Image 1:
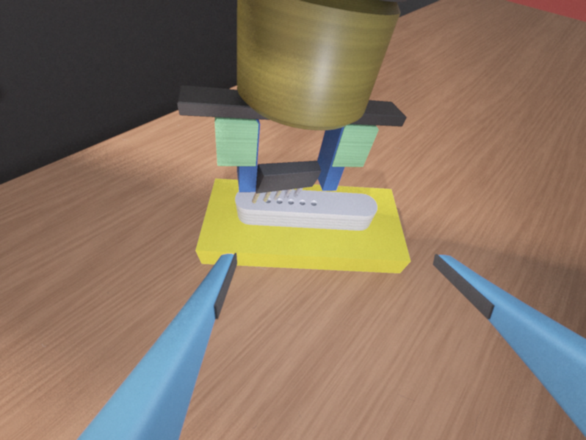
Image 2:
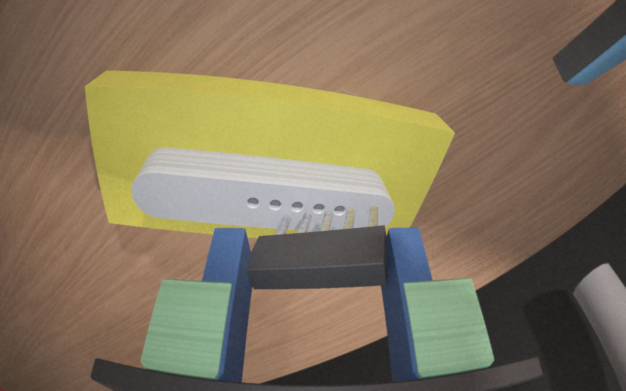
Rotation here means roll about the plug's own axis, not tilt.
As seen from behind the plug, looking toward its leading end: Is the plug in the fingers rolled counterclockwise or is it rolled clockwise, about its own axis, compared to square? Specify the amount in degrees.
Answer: Counterclockwise, 15 degrees
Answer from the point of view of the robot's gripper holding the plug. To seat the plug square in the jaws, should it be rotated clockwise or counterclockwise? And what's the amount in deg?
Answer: Clockwise, 15 degrees
